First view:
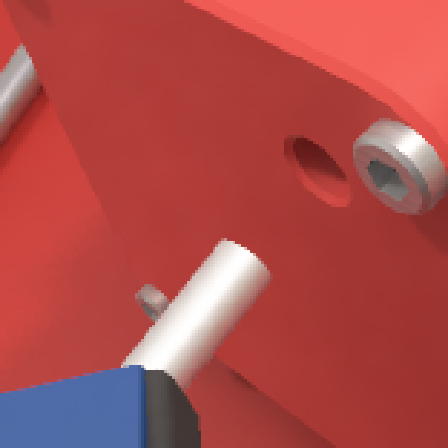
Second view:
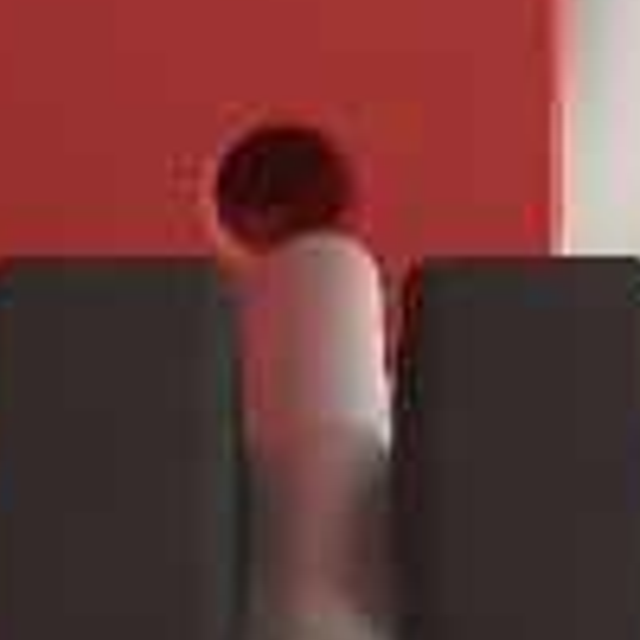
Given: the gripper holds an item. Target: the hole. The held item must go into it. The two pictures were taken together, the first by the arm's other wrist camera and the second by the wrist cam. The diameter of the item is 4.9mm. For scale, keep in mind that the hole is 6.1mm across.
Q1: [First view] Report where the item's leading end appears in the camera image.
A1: (245, 262)
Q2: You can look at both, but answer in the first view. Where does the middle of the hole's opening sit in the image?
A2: (317, 171)
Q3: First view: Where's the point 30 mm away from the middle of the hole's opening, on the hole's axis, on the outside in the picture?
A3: (35, 435)
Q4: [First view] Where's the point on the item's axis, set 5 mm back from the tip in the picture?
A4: (204, 313)
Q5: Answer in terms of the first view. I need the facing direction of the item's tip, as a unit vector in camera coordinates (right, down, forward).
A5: [0.62, -0.78, 0.10]
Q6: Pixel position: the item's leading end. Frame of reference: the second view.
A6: (319, 289)
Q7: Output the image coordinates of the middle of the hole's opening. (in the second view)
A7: (281, 195)
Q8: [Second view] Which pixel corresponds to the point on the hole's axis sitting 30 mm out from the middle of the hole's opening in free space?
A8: (339, 343)
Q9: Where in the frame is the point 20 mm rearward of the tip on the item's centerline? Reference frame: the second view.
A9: (319, 473)
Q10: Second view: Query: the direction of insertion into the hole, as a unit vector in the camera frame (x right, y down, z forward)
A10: [-0.08, -0.24, 0.97]
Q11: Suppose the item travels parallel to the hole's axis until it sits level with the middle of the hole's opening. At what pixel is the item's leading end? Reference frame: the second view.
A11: (302, 246)
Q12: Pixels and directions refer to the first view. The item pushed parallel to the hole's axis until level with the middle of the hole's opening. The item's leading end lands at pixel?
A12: (337, 175)
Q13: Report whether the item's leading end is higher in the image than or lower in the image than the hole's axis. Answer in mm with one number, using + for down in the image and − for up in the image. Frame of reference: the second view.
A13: 2.3
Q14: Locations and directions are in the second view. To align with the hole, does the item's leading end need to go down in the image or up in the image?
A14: up
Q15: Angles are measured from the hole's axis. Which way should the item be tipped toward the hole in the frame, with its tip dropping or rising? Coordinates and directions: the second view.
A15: dropping
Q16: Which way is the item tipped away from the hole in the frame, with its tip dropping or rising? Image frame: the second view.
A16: rising
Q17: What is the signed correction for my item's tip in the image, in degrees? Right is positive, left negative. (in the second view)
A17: -5°
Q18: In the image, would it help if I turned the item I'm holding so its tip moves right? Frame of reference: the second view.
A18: No
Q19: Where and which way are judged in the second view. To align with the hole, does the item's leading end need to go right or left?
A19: left
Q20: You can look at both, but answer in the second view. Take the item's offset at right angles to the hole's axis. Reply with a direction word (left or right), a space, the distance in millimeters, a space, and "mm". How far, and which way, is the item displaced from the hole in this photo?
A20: right 1.0 mm
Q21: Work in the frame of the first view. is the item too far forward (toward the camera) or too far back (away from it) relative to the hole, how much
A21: too far forward, 2.1 mm
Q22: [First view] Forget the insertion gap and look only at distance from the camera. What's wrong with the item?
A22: Too close to the camera.
